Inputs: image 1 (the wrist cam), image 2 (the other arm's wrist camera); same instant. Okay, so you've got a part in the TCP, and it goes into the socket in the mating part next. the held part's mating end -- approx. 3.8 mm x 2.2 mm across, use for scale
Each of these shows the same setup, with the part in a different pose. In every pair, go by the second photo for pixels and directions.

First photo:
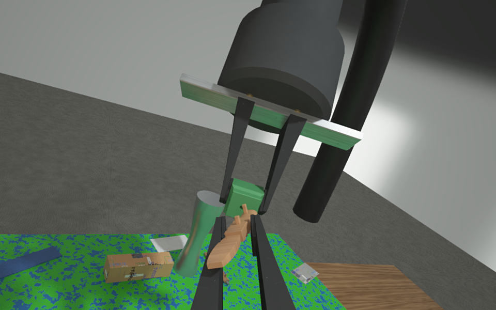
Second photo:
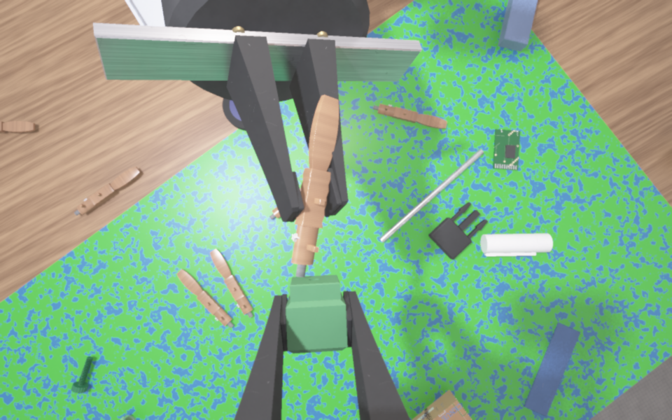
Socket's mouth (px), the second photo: (314, 279)

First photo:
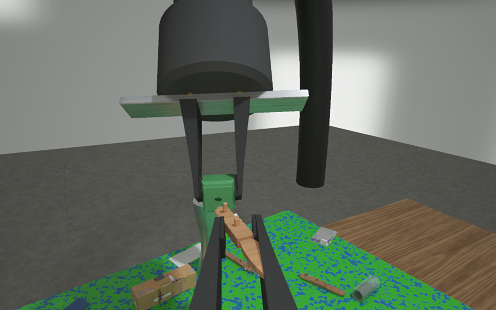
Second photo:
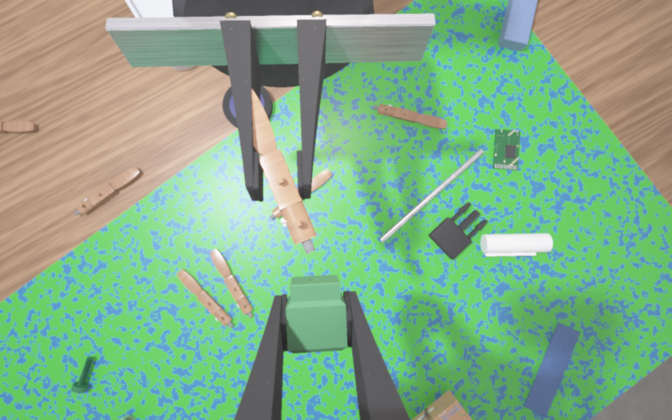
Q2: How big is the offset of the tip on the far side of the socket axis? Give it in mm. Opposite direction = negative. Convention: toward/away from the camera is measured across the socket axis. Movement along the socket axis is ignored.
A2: +1.4
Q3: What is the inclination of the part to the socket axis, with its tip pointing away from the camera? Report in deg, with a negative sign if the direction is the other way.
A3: -4
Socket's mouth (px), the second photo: (314, 279)
